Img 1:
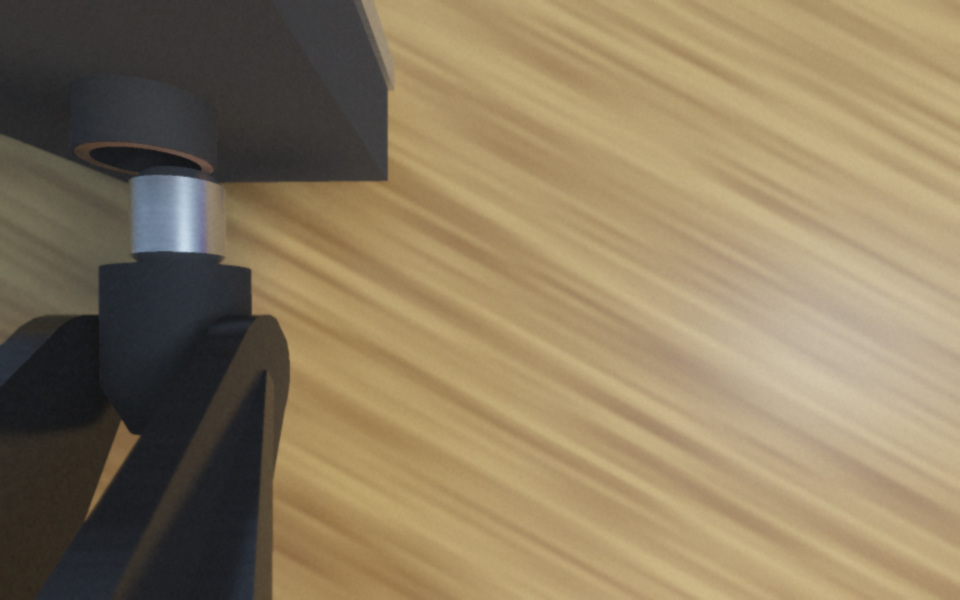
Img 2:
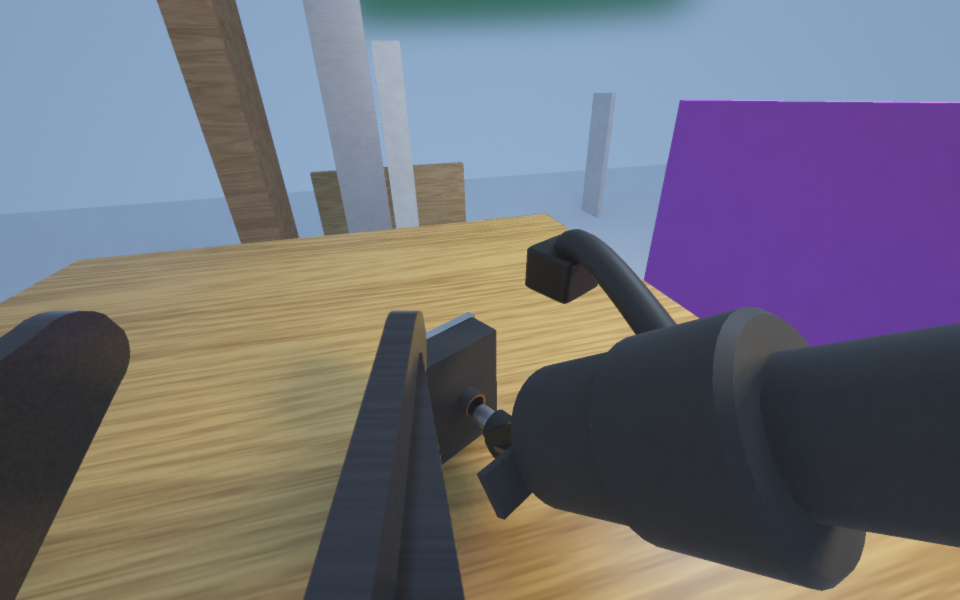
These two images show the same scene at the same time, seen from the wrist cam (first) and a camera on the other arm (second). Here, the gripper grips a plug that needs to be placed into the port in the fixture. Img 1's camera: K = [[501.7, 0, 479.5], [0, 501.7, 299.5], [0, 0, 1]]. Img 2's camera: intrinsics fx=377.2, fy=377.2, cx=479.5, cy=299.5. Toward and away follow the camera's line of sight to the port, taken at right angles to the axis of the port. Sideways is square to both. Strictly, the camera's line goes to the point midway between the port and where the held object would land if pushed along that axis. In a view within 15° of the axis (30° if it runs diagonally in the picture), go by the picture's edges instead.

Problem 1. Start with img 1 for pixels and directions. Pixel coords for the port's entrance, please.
(148,162)
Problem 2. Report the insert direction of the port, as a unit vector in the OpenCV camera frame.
[-0.01, -1.00, 0.04]
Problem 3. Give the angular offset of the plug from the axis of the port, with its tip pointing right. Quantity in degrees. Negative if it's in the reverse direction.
-1
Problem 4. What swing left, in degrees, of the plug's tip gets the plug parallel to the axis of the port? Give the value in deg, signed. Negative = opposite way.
-1
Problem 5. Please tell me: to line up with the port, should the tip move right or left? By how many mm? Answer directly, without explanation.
Left, 3.7 mm
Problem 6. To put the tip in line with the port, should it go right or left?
Left
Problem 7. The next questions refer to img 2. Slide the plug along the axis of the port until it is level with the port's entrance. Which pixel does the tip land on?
(477,411)
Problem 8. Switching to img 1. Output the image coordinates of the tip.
(178,174)
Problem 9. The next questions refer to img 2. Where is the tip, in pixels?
(477,411)
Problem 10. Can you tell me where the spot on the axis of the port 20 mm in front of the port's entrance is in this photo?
(499,424)
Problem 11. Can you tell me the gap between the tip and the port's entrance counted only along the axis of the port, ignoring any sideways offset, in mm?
0.2 mm
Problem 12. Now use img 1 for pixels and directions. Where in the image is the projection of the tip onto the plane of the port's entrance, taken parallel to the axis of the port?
(178,173)
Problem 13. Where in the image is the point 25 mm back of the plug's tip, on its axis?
(180,344)
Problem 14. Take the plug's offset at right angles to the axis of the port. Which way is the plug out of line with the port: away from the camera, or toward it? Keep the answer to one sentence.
It is out of line away from the camera.
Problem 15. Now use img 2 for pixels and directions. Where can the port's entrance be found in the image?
(475,406)
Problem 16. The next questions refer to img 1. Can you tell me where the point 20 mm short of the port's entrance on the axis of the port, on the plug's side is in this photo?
(146,307)
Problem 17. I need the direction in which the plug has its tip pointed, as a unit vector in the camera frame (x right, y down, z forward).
[-0.03, -1.00, 0.04]
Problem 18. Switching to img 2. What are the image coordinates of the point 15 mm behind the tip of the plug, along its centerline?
(495,425)
